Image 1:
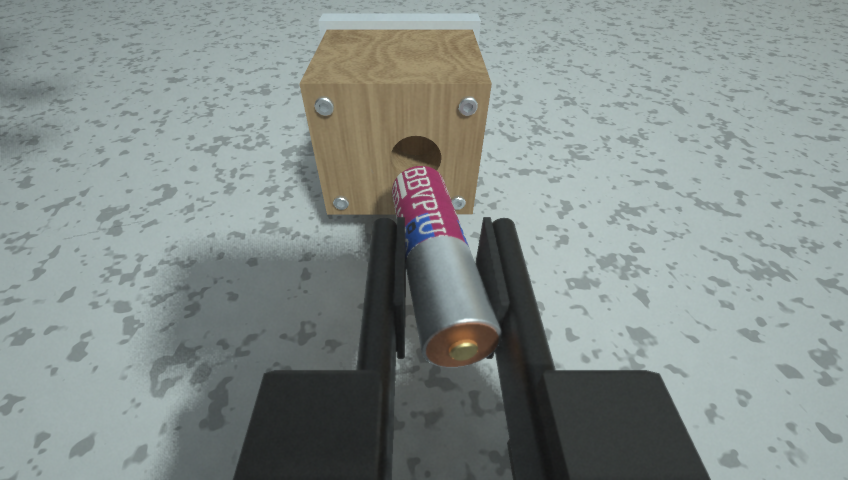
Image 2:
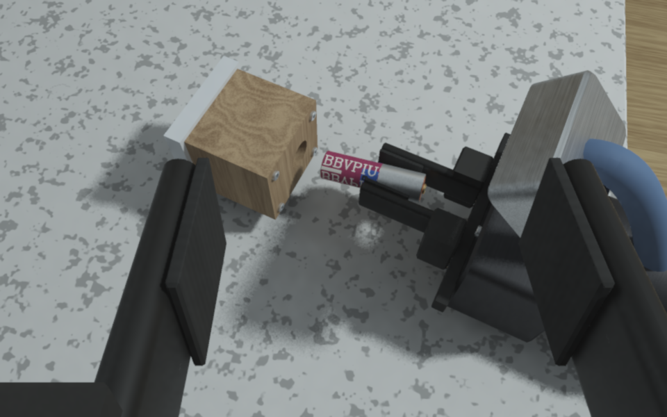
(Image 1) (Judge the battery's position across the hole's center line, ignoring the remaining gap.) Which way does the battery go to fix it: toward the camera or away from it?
Toward the camera, 1 mm.

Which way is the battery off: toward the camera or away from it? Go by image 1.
Away from the camera, 1 mm.

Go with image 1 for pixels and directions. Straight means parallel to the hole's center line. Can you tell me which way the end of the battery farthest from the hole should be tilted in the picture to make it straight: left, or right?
Left

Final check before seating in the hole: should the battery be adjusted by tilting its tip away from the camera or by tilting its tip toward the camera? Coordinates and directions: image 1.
It should be adjusted by tilting its tip 3° toward the camera.
